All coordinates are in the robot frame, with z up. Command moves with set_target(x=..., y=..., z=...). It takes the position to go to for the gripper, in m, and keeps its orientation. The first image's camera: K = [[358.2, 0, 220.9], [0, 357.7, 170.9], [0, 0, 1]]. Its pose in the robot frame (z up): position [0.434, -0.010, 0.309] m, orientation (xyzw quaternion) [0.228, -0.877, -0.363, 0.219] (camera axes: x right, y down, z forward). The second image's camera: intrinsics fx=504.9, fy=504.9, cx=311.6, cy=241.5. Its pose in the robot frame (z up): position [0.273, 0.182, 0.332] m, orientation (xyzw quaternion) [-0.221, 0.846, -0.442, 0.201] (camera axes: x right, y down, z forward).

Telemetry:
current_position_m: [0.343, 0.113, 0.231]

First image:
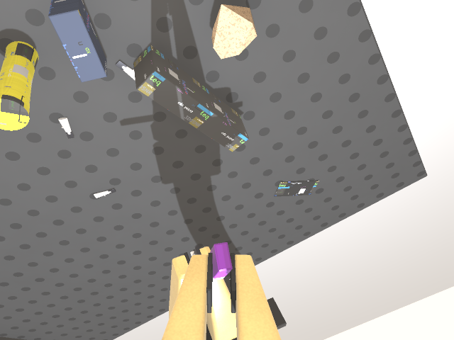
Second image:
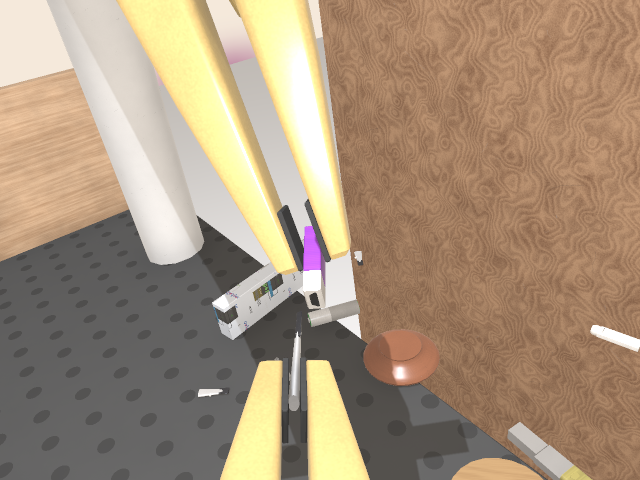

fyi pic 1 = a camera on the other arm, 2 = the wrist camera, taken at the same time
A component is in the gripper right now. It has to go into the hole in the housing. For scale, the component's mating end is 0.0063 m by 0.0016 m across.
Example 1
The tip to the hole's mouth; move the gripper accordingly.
set_target(x=0.337, y=0.112, z=0.239)
